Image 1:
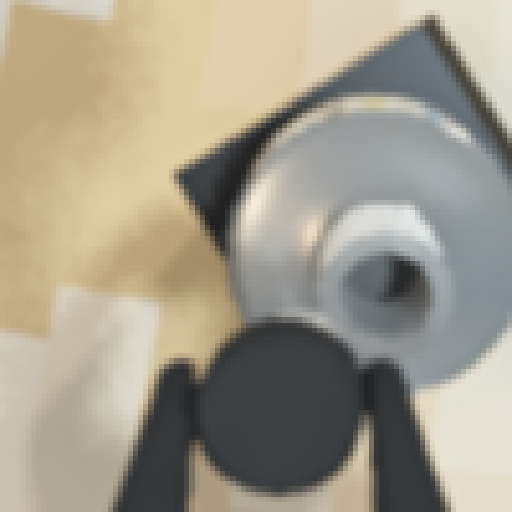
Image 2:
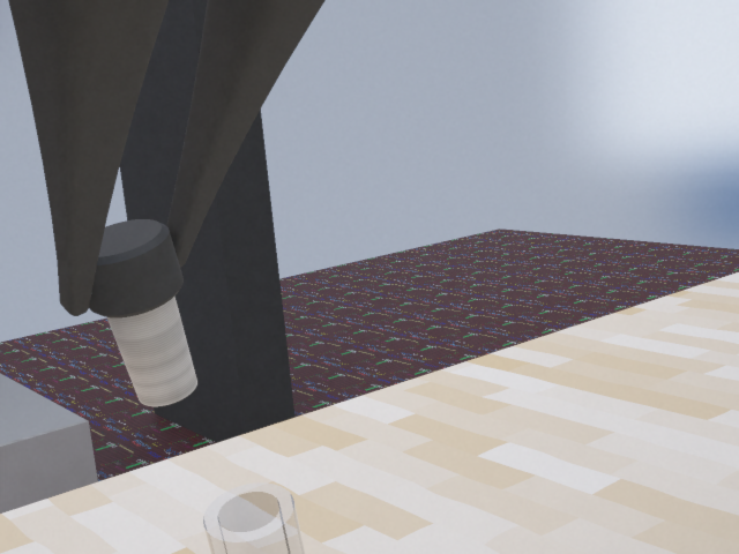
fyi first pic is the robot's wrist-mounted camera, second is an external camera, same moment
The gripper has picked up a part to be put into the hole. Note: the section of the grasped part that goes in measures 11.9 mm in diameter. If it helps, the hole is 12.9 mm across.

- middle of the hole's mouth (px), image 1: (385,296)
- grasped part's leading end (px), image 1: (298,356)
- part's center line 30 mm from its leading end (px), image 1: (276,416)
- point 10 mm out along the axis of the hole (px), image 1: (388,310)
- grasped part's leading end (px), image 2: (168,389)
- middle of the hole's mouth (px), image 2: (248,511)
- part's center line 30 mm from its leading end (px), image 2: (119,240)
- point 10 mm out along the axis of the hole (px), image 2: (239,471)
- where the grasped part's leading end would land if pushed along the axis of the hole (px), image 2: (208,543)
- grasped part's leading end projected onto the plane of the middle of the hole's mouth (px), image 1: (304,299)

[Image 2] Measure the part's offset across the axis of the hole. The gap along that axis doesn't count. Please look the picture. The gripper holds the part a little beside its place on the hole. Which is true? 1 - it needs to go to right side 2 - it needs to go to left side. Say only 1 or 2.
1

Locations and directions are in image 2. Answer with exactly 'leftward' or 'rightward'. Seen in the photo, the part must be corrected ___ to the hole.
rightward

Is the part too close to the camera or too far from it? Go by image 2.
Too close

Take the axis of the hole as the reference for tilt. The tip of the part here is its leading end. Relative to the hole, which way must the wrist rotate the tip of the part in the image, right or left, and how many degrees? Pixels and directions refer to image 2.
Left, 3 degrees

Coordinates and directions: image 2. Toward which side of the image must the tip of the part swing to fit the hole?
Left
